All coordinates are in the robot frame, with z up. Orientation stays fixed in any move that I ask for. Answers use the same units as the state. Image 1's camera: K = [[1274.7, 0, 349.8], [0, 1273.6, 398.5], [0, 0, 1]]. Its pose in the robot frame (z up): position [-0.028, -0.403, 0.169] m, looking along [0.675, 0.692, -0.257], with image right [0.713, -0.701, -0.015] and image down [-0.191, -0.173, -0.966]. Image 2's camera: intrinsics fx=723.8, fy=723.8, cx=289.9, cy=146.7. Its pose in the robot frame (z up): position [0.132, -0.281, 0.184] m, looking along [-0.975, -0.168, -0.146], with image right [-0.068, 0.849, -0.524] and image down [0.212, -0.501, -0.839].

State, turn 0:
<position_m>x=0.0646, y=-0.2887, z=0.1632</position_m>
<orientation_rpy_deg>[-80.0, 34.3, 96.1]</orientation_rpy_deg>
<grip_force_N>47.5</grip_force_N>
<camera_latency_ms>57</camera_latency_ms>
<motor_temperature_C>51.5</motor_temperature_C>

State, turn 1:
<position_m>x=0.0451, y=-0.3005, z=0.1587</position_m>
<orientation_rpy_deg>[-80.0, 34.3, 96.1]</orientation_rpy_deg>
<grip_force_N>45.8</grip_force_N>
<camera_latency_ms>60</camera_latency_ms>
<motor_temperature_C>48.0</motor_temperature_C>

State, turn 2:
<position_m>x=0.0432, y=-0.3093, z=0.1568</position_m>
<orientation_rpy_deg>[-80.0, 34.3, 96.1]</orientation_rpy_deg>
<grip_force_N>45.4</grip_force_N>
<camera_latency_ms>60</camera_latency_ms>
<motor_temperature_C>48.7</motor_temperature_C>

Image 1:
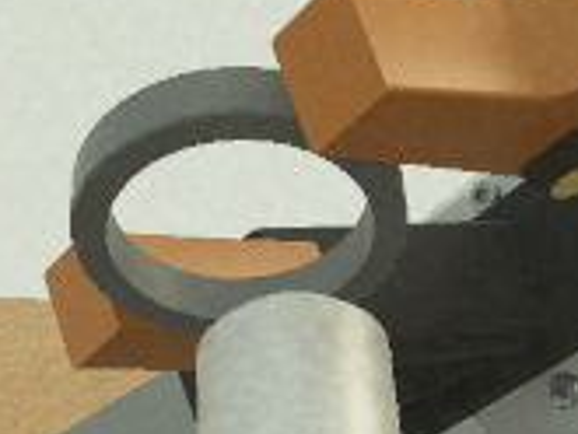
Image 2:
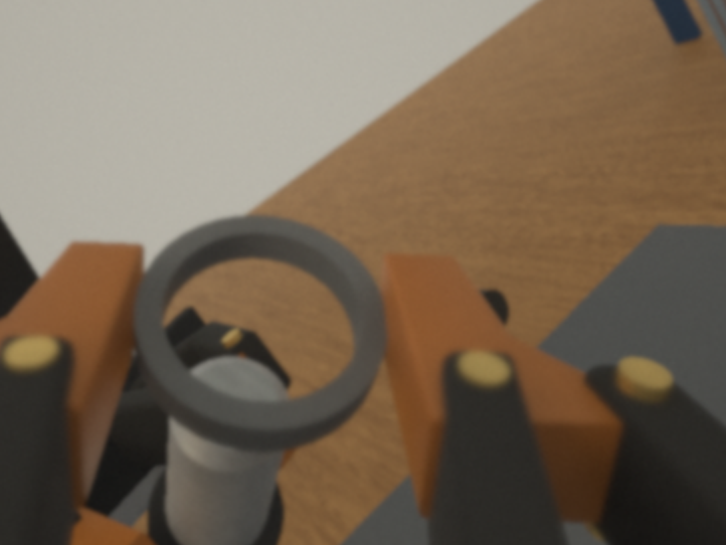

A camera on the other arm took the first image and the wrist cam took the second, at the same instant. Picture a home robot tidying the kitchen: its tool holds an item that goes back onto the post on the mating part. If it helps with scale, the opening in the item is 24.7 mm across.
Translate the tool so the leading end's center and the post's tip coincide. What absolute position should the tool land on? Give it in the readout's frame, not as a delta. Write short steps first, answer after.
Now at x=0.0432, y=-0.3093, z=0.1568
Move by x=-0.0025, y=-0.0094, z=-0.0077
x: 0.0432 - 0.0025 = 0.0407
y: -0.3093 - 0.0094 = -0.3187
z: 0.1568 - 0.0077 = 0.1491
Answer: x=0.0407, y=-0.3187, z=0.1491

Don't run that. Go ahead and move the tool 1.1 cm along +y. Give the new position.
x=0.0432, y=-0.2983, z=0.1568
